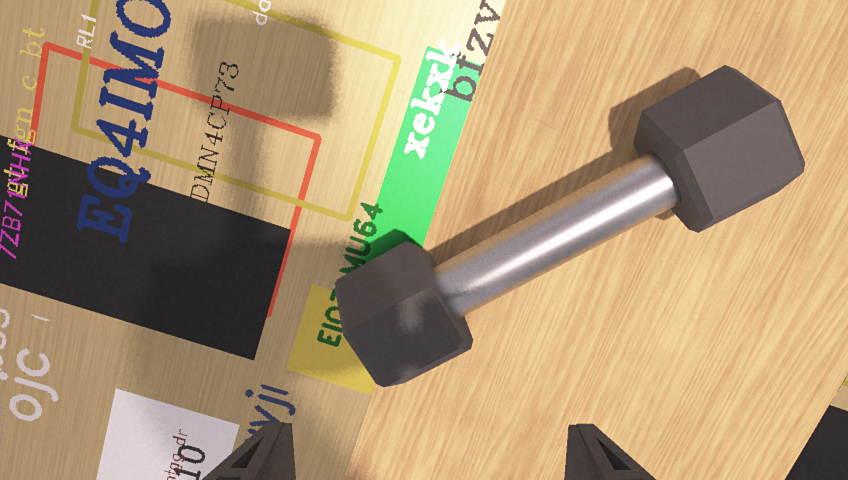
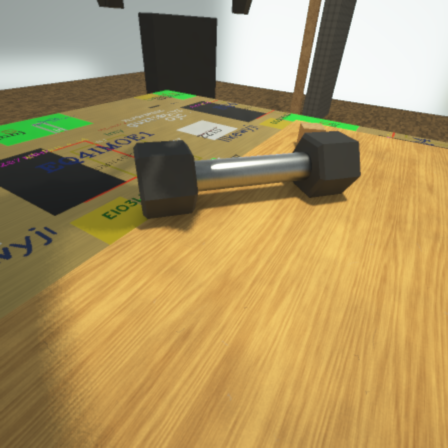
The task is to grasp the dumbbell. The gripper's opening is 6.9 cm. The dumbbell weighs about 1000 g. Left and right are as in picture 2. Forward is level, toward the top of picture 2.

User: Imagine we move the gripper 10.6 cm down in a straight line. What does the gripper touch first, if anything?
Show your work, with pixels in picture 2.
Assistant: Path of the gripper's tip: (173, 10) to (182, 181)
Height above the table: 12.7 cm to 2.1 cm
After 8.2 cm, a finger hits the dumbbell at (133, 148).
Answer: The dumbbell
